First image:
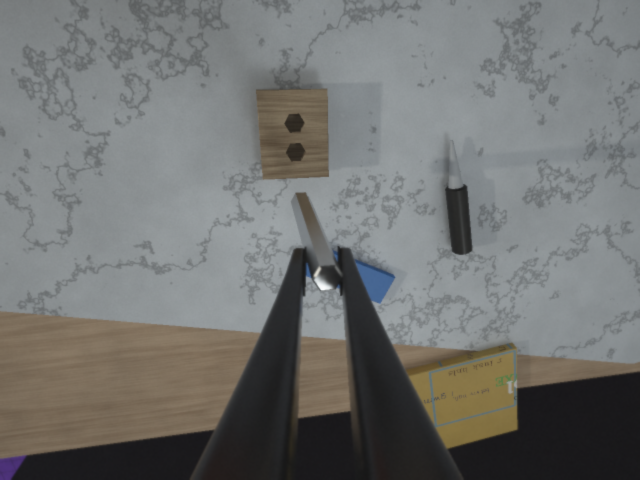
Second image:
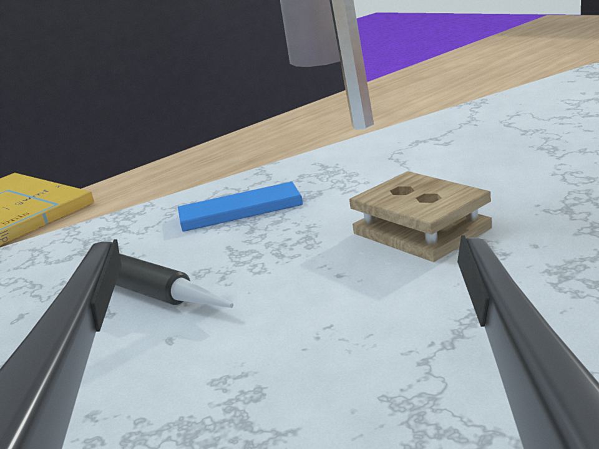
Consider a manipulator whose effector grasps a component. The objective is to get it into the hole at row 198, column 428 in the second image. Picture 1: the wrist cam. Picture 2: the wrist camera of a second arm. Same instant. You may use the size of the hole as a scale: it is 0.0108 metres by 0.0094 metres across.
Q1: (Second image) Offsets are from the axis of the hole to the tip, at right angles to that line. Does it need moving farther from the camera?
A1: No.
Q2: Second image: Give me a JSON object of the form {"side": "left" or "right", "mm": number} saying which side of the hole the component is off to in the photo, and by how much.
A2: {"side": "left", "mm": 24}
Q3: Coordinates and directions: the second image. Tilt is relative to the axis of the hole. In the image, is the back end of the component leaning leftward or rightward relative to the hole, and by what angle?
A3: Leftward, 3°
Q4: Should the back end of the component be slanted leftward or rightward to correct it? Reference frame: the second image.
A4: It should be slanted rightward.
